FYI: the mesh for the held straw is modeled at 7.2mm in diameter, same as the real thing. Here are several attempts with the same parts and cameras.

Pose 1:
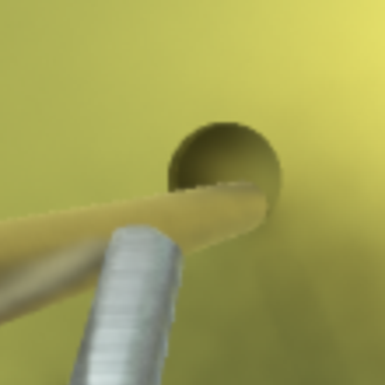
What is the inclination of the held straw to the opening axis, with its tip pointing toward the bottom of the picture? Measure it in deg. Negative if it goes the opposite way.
-2

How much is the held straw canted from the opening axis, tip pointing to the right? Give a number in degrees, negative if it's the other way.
5

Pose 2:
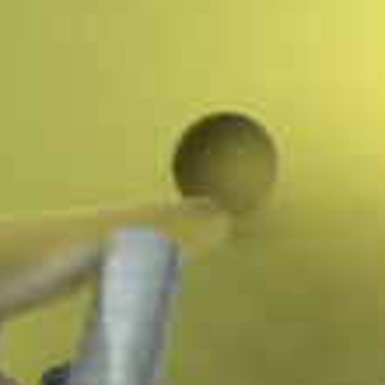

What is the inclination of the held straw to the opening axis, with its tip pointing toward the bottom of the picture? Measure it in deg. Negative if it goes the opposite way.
0

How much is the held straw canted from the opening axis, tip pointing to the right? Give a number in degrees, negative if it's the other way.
0

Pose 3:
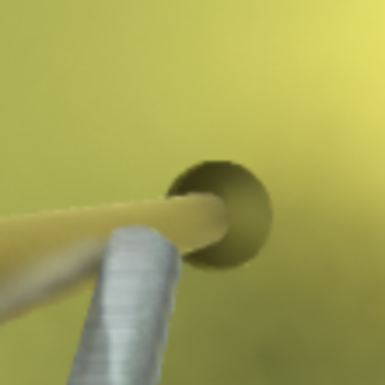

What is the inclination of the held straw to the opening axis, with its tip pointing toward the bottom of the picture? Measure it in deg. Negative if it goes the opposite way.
0

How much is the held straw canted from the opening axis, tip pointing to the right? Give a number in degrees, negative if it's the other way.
0

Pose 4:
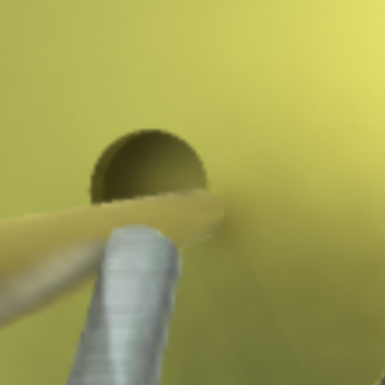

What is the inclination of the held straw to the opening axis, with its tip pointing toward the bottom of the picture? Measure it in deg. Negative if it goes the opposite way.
-1

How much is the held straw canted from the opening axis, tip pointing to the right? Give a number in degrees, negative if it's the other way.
-1
